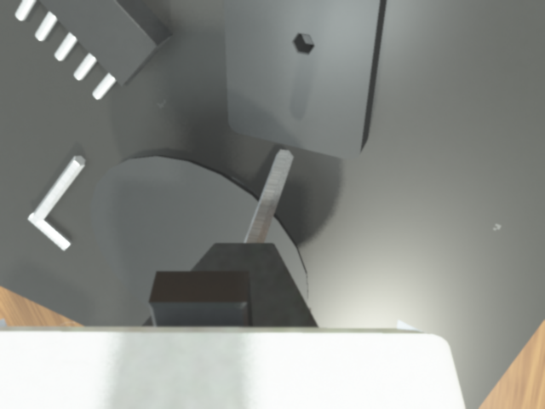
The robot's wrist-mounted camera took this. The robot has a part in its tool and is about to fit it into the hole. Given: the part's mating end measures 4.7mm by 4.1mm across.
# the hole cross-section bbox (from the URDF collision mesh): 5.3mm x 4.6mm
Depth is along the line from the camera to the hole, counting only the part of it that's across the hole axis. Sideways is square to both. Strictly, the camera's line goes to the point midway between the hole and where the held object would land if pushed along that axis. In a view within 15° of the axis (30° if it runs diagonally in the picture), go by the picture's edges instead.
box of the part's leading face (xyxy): [277, 149, 293, 161]
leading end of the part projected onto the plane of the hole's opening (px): (293, 143)
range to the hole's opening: 15.2 cm
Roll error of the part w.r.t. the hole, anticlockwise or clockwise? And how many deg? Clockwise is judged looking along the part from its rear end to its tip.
2° anticlockwise
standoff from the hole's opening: 6.4 mm
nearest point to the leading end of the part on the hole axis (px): (293, 54)
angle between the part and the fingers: 16°
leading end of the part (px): (285, 155)
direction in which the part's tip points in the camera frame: [0.25, -0.71, 0.65]
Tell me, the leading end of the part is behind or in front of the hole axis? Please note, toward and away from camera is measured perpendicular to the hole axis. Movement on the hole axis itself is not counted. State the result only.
behind
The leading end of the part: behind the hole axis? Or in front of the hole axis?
behind
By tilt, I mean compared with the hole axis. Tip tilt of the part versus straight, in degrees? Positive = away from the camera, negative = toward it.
-3°
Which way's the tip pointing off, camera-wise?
Toward the camera.
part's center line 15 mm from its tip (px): (271, 194)
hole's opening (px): (303, 44)
